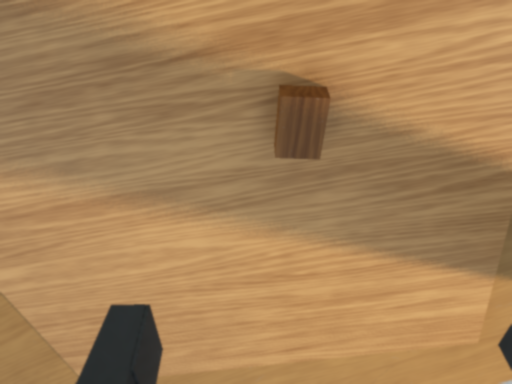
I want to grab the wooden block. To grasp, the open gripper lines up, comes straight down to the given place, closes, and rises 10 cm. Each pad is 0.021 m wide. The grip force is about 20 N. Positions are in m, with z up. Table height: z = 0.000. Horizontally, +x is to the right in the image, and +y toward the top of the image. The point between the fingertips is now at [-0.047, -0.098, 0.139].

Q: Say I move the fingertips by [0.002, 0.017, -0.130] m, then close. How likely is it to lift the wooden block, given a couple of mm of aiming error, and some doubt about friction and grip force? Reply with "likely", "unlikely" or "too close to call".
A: too close to call

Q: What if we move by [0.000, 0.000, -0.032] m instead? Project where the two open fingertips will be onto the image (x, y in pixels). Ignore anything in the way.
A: [174, 244] and [463, 240]

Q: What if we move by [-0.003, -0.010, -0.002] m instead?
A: [152, 340] and [482, 336]

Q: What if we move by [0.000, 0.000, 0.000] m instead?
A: [156, 327] and [510, 322]

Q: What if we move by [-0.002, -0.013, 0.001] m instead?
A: [156, 354] and [488, 349]
